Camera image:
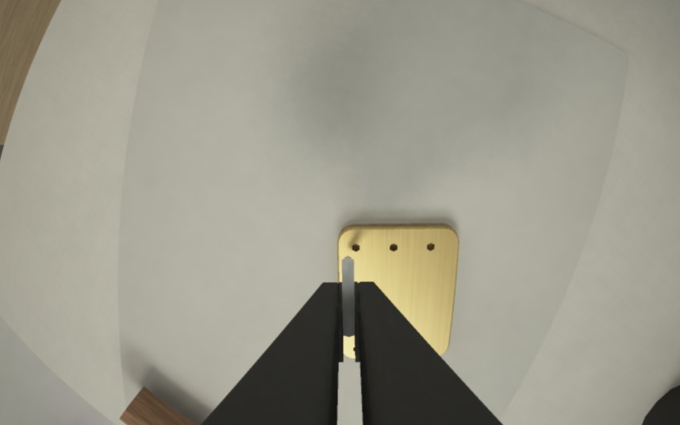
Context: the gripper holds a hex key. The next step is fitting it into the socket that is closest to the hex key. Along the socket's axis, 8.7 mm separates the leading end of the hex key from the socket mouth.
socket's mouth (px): (355, 247)
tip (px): (347, 259)
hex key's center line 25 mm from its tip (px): (348, 280)
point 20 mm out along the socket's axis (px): (354, 262)
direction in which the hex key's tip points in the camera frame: [0.02, -0.18, 0.98]
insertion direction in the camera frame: [0.08, -0.19, 0.98]
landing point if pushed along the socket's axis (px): (348, 253)
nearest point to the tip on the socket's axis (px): (355, 253)
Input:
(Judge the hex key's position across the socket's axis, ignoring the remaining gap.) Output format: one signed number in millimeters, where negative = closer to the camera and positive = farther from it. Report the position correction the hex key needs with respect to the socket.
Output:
-3.3
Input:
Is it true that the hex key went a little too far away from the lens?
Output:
Yes
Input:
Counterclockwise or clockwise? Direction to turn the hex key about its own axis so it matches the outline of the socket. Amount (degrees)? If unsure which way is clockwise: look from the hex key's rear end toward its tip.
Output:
Can't tell exactly from this view: somewhere between 9° clockwise and 21° counterclockwise. A closer look or another angle would help.
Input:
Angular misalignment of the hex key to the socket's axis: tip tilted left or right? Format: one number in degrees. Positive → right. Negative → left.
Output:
-3
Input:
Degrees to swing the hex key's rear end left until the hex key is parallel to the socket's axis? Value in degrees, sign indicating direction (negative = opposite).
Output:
3
